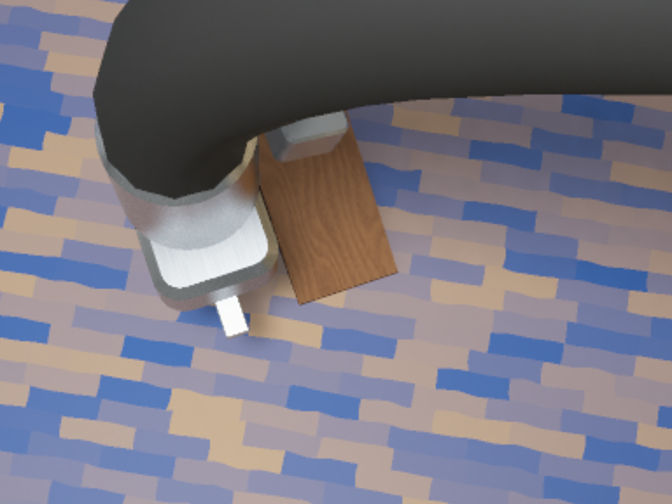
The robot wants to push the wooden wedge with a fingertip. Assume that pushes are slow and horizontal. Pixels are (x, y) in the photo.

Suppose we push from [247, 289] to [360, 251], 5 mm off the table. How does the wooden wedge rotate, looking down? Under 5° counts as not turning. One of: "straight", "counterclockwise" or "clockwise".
counterclockwise
